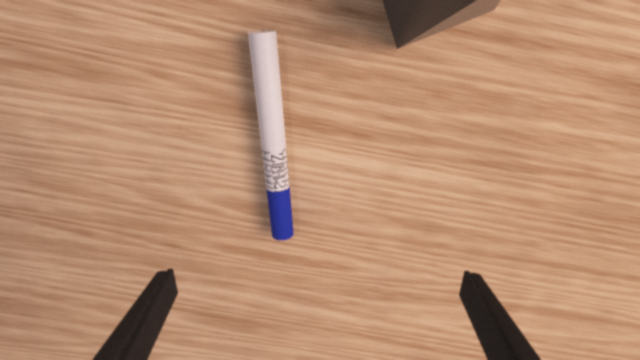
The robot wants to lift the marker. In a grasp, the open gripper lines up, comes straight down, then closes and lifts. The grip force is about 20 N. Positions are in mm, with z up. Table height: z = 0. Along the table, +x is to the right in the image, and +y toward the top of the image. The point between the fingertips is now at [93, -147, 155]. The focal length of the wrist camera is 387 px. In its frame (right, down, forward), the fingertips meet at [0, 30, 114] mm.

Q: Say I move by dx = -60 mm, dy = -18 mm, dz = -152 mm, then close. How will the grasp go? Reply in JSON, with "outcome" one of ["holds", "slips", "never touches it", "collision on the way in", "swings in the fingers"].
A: {"outcome": "holds"}

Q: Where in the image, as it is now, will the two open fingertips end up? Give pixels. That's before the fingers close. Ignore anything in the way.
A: [167, 145] and [293, 146]
